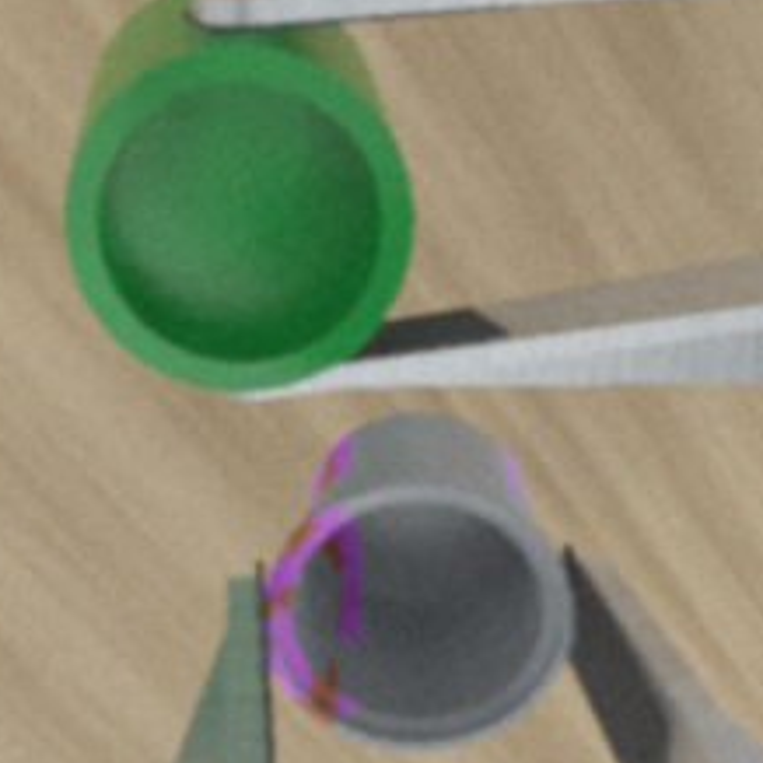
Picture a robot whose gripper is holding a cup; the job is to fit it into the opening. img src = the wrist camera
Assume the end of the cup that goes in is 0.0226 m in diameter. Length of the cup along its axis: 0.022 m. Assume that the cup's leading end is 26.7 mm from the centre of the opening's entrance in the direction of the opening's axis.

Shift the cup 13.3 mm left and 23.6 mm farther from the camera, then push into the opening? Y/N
No. That move goes the wrong way. Tilt the cup's back end 6.5 deg right, pivoting on its leading end. Move the cup 13.3 mm left and 23.6 mm closer to the camera. Then guide it straight in.

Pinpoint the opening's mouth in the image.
(240, 229)

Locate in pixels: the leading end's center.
(417, 513)

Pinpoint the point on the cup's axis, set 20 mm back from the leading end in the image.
(416, 615)

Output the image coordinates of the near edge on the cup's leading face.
(402, 411)

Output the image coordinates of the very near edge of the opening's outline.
(213, 84)

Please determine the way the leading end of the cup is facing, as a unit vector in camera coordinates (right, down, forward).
[0.04, -0.53, 0.84]

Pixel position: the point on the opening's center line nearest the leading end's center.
(246, 316)

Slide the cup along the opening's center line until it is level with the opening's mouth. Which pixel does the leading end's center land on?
(391, 408)

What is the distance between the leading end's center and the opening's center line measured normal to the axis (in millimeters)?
27.0 mm
